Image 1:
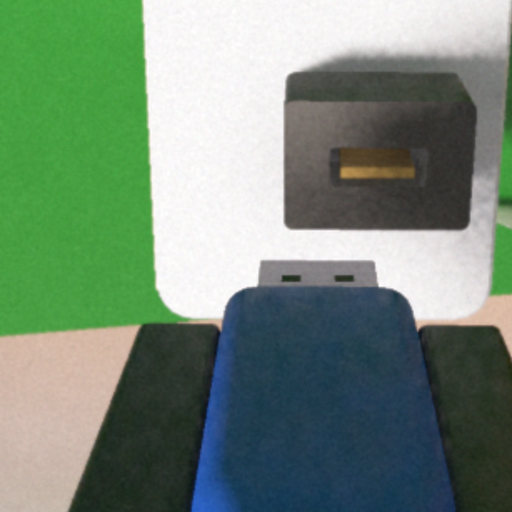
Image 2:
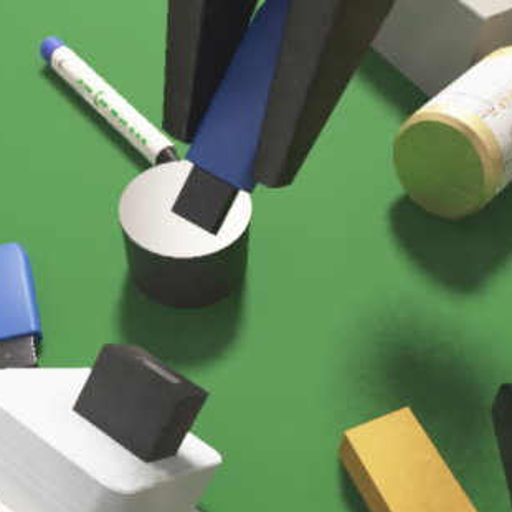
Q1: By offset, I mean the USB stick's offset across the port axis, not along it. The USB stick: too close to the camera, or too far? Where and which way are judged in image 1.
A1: Too far

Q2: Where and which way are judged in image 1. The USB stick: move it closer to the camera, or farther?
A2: Closer

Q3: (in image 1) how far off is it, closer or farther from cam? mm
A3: farther, 1.1 mm

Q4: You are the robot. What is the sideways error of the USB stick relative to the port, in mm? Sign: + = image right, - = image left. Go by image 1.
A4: -8.5 mm

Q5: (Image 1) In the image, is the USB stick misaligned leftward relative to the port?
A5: Yes
